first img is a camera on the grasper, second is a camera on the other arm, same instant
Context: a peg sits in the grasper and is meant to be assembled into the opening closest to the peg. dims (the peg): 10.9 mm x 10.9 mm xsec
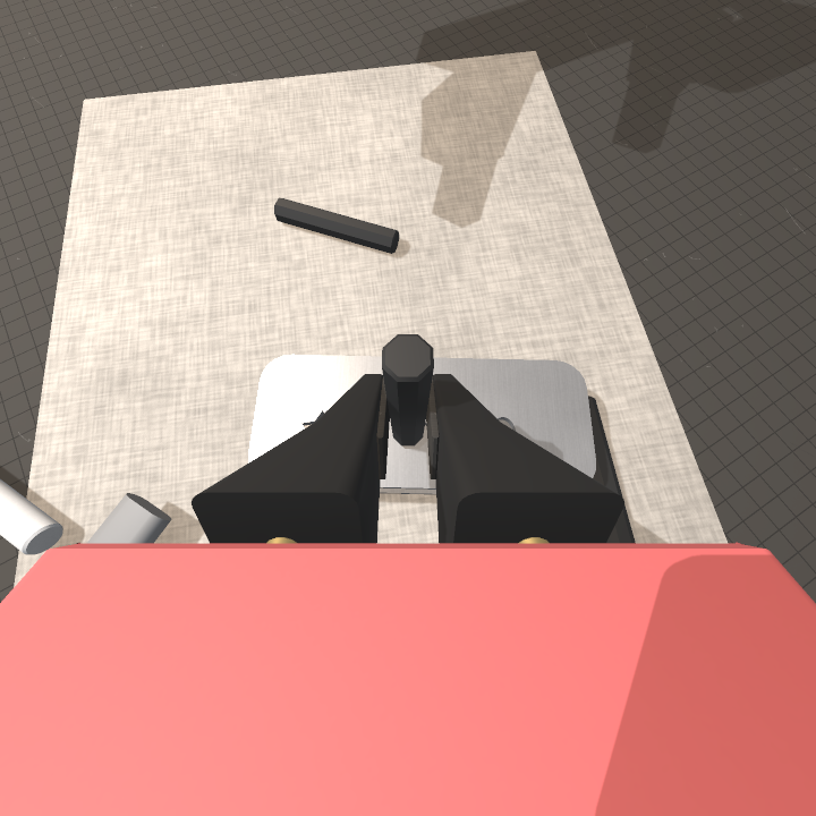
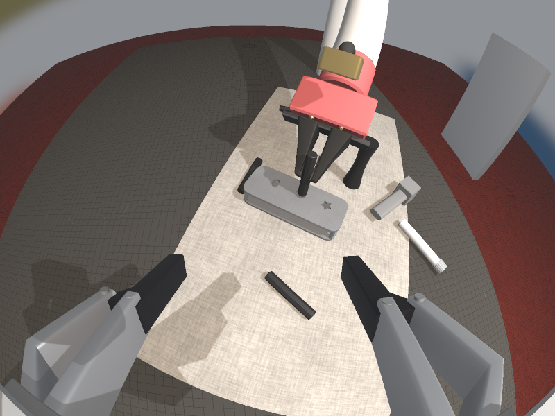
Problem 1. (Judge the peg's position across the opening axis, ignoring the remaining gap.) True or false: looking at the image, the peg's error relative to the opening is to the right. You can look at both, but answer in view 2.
True
